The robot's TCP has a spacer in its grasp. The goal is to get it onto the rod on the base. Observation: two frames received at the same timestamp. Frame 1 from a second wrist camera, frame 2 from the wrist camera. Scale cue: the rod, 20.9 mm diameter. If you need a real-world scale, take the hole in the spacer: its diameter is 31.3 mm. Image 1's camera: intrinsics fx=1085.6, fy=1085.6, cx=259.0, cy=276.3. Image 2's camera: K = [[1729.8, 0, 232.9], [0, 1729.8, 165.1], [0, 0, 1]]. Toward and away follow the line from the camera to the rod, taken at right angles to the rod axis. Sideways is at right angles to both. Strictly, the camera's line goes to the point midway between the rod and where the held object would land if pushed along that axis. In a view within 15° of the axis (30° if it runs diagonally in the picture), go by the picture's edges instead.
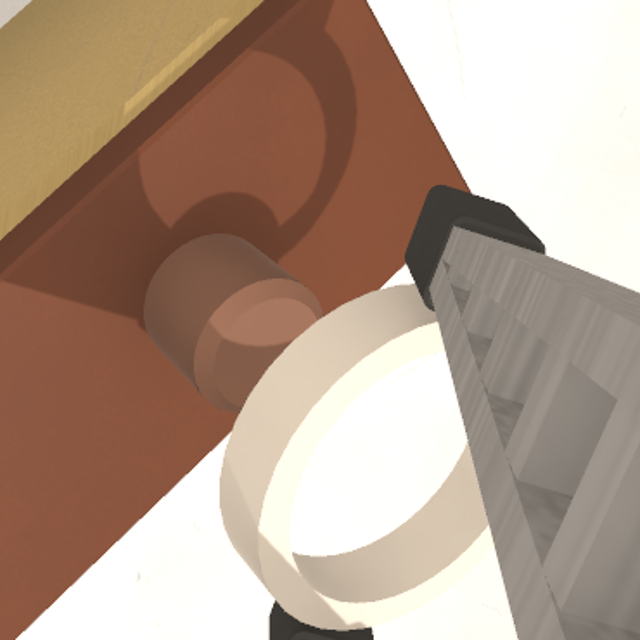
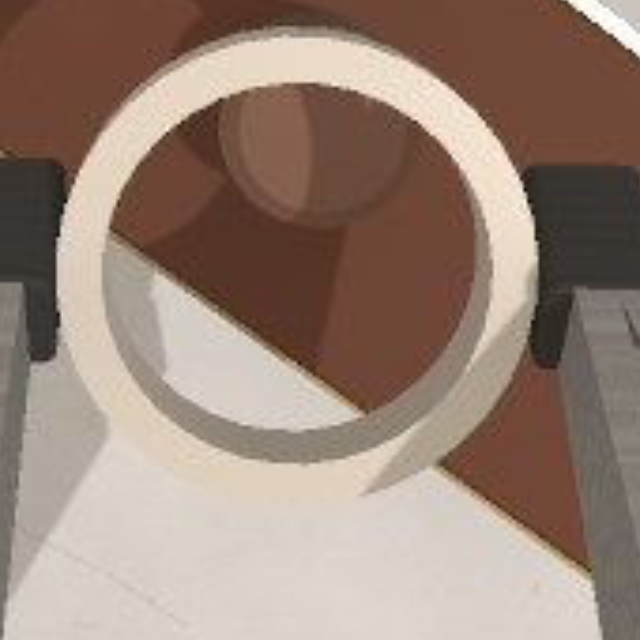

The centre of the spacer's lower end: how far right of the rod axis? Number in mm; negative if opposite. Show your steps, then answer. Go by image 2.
Leading end at [292, 253], rod at [322, 130]
Gap along the axis ≈ 29.7 mm
Pushed straight on, it lands at [279, 188]
Its miss has a component of 42.8 px left
Scale that way ≈ 9.86 px/mm
Offset = 42.8 / 9.86 = 4.3 mm
So: -4.3
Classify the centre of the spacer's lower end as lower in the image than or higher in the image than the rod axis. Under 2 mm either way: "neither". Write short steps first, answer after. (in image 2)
Leading end at [292, 253], rod at [322, 130]
Gap along the axis ≈ 29.7 mm
Pushed straight on, it lands at [279, 188]
Its miss has a component of 57.9 px down in the image
Scale that way ≈ 9.73 px/mm
Offset = 57.9 / 9.73 = 6.0 mm
So: lower
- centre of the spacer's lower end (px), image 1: [369, 439]
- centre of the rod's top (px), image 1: [268, 353]
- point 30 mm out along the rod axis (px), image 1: [398, 472]
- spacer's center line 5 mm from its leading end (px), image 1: [396, 463]
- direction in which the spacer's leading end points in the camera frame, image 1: [-0.50, -0.41, 0.77]
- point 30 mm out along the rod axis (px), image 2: [344, 184]
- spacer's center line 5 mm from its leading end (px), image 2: [295, 267]
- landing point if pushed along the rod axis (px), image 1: [241, 323]
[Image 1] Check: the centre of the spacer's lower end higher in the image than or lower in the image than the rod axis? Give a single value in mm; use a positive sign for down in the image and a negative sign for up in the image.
-0.7
